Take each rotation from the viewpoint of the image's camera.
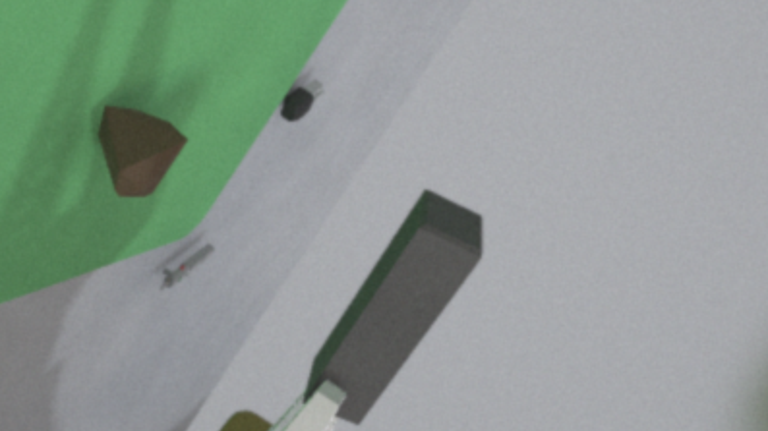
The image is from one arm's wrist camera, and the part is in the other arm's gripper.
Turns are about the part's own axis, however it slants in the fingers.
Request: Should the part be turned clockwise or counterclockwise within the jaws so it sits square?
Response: Clockwise

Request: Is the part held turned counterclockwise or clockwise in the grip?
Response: Counterclockwise
